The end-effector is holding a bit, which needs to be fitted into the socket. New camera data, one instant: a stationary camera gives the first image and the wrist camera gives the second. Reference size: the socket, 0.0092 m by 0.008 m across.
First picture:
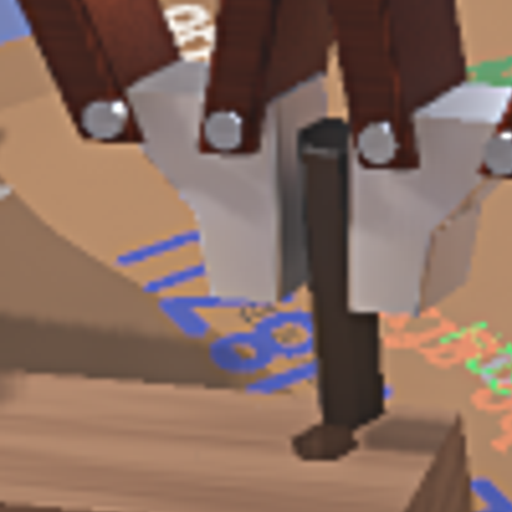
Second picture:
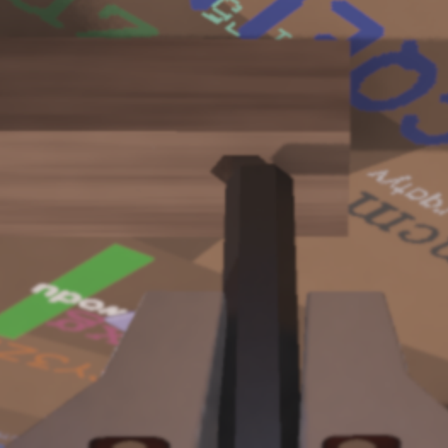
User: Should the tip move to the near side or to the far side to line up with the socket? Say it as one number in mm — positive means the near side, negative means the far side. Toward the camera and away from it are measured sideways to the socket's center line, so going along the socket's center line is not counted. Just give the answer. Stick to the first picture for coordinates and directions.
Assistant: +1.8
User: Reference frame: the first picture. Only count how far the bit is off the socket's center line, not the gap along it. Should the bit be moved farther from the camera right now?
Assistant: No
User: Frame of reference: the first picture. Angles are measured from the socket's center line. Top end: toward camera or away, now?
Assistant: toward
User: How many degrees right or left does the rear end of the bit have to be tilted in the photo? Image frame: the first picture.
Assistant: 3° left.
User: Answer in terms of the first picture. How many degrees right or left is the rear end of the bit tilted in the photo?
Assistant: 3° right.
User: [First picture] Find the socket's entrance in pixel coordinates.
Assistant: [326, 442]
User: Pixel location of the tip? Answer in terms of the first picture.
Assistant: [351, 412]
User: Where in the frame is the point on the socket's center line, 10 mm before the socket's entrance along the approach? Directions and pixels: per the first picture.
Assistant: [315, 373]
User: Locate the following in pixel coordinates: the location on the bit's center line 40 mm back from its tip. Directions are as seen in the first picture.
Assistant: [331, 137]
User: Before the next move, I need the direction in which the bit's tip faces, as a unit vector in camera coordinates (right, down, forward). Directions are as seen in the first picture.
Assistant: [-0.04, 0.79, 0.61]
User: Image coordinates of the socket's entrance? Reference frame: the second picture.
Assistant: [243, 171]
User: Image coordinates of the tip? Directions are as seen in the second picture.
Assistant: [259, 176]
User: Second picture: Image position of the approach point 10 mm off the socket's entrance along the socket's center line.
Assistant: [236, 240]
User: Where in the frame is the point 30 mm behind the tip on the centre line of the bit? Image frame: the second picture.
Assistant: [260, 434]
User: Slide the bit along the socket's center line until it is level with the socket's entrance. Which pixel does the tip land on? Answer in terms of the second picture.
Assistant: [261, 159]
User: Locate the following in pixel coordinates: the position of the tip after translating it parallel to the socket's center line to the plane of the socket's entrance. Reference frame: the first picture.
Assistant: [354, 430]
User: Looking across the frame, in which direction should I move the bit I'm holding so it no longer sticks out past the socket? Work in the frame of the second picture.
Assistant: To the left.
